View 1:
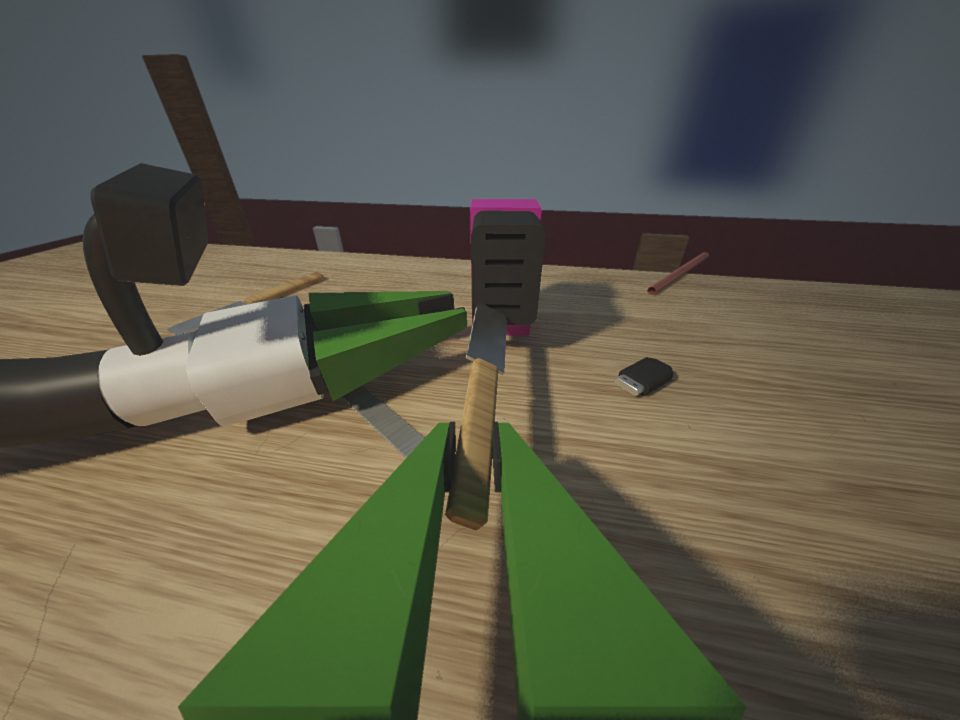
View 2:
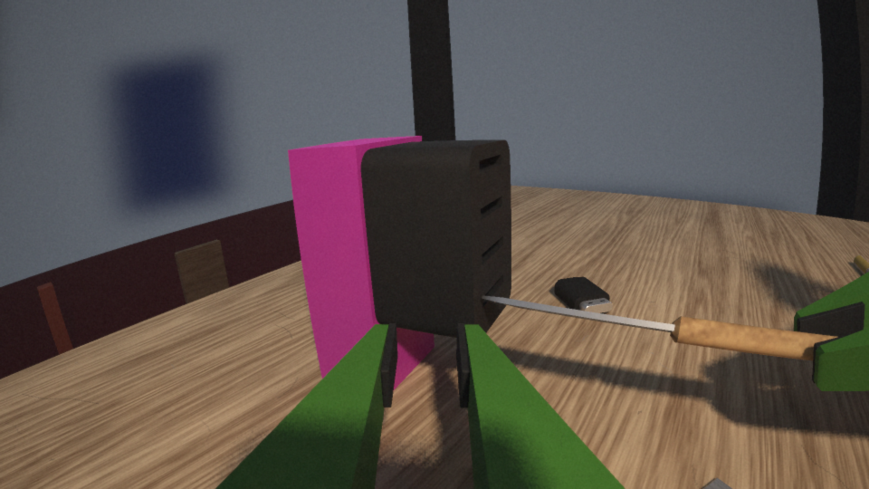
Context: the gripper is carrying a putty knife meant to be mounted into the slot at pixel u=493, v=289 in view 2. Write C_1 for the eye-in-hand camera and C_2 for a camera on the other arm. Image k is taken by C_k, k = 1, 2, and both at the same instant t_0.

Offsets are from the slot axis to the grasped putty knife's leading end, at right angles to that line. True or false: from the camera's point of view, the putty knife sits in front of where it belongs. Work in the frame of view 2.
True
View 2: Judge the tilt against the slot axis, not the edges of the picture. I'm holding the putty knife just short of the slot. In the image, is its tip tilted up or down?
Up
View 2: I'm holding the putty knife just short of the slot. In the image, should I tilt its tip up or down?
Down
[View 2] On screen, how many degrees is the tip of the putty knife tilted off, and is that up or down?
3°, up
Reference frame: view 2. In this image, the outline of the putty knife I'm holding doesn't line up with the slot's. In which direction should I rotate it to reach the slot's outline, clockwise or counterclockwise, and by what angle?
Counterclockwise, 28°.
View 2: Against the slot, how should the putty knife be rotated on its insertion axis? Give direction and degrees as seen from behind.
Anticlockwise 28°
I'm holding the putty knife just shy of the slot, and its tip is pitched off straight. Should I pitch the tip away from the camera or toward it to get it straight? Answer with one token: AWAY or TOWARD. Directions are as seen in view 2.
TOWARD
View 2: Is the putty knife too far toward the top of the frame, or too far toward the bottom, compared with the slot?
Too far toward the bottom
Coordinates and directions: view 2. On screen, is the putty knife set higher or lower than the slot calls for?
lower
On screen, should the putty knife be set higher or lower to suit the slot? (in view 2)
higher
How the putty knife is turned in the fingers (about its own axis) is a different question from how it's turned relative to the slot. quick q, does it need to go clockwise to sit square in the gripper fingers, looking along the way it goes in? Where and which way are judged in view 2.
no
